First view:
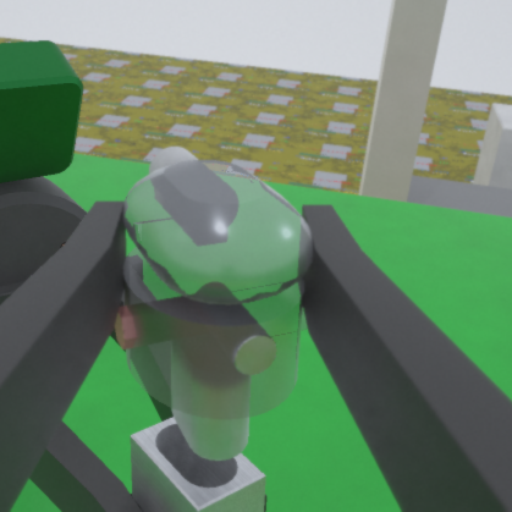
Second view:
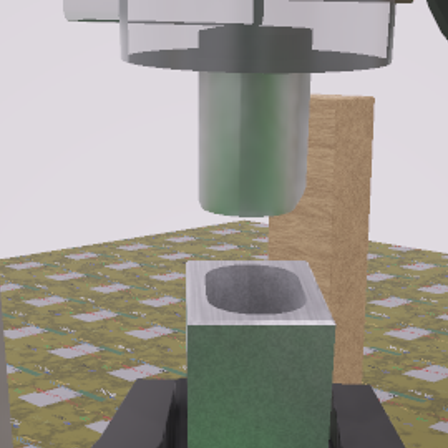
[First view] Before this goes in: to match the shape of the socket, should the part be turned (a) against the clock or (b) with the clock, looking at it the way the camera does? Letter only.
a
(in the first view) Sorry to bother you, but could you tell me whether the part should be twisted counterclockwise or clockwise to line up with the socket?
Counterclockwise
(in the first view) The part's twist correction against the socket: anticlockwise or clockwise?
The twist correction is anticlockwise.
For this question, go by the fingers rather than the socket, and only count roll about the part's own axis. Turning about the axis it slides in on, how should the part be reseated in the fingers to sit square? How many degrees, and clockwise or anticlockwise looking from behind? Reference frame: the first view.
23 degrees clockwise
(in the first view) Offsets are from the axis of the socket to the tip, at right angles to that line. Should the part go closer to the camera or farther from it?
Farther
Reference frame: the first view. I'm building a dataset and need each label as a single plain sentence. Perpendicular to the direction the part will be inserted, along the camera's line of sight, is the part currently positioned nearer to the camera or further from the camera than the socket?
It is positioned nearer to the camera.
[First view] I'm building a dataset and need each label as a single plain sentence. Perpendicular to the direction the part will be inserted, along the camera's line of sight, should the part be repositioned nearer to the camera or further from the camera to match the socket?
It should be repositioned further from the camera.
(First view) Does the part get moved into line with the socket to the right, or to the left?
left
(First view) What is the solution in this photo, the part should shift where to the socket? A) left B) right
A
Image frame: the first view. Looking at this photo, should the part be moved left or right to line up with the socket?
It should be moved left.
